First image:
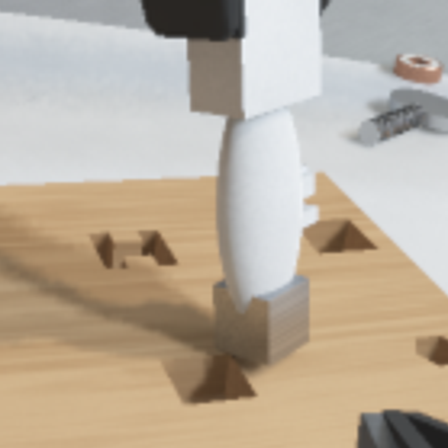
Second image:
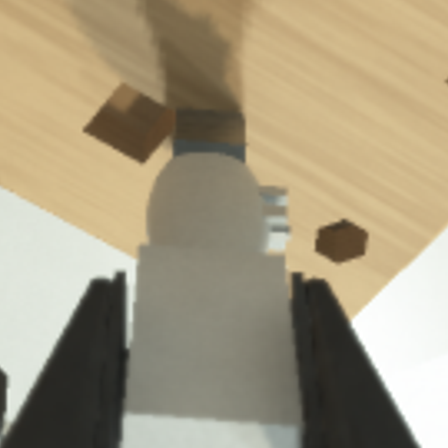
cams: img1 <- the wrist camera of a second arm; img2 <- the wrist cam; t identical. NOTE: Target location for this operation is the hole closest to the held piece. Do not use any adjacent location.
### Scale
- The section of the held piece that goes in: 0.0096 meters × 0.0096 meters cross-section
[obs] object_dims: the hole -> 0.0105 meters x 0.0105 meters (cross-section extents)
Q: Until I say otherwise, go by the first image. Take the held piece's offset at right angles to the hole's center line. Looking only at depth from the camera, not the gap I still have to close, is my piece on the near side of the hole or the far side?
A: It's on the far side.
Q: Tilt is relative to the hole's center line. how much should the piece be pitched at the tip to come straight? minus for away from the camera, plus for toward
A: -6°
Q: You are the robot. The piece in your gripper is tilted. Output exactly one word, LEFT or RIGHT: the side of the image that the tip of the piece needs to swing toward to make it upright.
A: LEFT
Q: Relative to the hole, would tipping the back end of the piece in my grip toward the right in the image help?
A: Yes
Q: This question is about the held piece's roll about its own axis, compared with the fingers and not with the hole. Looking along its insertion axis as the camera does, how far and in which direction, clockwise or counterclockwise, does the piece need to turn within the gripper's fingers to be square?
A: It needs to turn 5° counterclockwise in the fingers.
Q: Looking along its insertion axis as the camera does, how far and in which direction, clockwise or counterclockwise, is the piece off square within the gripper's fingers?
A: It's 5° clockwise off square in the fingers.
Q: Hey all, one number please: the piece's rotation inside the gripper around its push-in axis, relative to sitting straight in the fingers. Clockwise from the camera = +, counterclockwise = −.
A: 5°
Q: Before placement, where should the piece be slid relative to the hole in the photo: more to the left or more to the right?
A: It should be slid more to the left.
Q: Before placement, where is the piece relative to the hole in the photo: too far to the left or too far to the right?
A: It's too far to the right.
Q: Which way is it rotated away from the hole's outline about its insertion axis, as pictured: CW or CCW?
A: CCW
